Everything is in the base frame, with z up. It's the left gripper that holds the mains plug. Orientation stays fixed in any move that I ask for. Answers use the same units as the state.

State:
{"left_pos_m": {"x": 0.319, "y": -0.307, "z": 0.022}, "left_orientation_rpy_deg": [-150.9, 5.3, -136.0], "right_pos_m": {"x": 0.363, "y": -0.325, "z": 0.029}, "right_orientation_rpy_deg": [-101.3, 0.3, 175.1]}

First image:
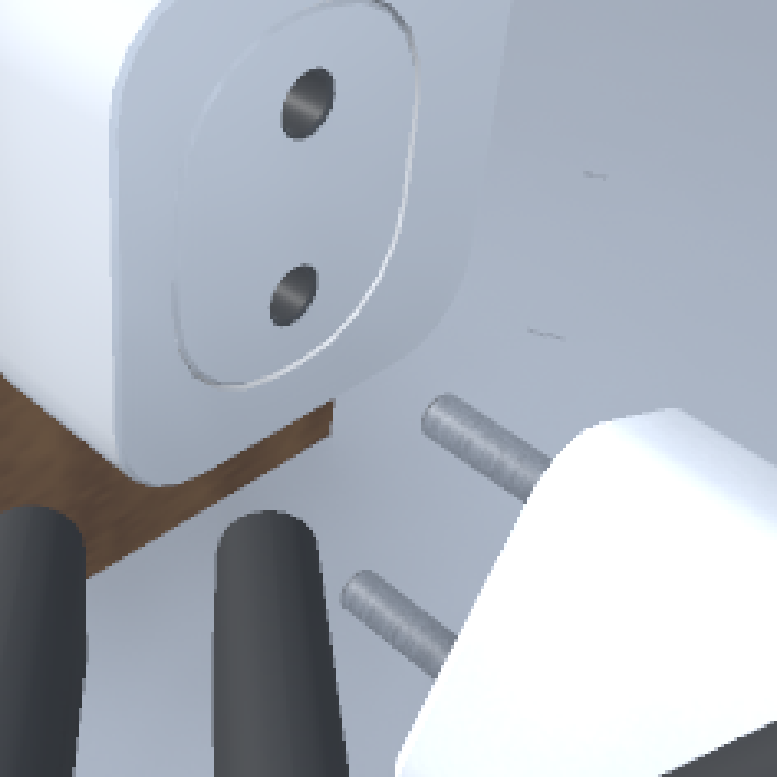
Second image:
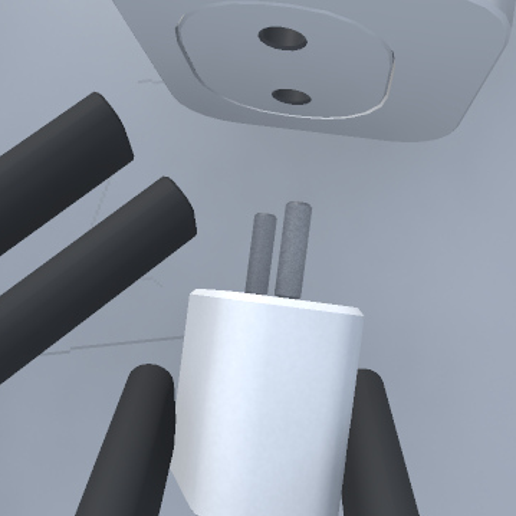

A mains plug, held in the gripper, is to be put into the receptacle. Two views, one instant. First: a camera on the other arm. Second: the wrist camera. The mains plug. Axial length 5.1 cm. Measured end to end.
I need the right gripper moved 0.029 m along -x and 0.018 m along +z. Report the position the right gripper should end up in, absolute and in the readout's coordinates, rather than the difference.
{"x": 0.334, "y": -0.325, "z": 0.047}

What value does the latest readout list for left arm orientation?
[-150.9, 5.3, -136.0]
